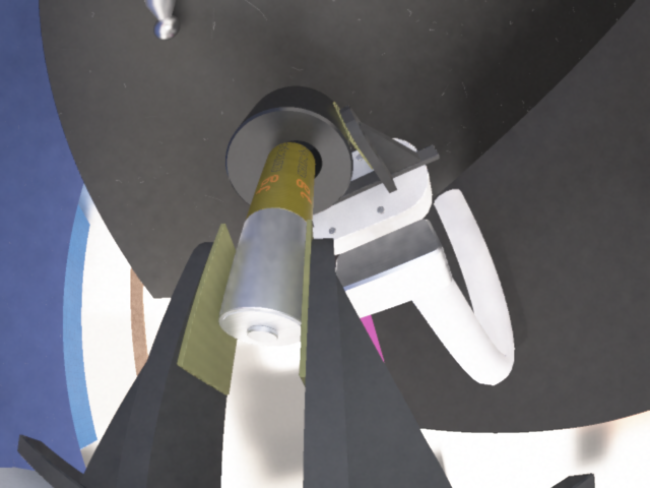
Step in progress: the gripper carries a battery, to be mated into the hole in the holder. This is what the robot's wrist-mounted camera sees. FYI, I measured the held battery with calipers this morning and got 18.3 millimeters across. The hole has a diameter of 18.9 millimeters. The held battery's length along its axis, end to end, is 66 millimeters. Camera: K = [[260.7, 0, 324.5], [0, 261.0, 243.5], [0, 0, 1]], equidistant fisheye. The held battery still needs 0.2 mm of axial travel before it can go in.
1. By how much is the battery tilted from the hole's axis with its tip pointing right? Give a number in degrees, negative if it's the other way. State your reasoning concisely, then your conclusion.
Tip at [290, 164]
50 mm back along its center line: [271, 272]
If it were straight, that would be at [271, 272]
The difference has a component of 0.0 px left
At about 4.3 px/mm, that's 0.0 / 4.3 = 0.0 mm
Its tail end leans asin(0.0 / 50) = 0° that way
Answer: 0
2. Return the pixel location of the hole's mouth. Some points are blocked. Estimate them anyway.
[297, 163]
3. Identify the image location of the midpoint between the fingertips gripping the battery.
[273, 254]
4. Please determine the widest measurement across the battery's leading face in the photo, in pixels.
49
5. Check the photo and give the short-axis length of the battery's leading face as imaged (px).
42
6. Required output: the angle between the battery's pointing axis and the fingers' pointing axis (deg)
0
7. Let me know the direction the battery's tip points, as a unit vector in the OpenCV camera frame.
[-0.01, -0.72, 0.69]
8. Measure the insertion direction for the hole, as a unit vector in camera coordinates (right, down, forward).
[-0.01, -0.72, 0.69]
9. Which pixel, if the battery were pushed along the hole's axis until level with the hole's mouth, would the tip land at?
[290, 163]
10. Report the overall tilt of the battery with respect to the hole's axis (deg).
0
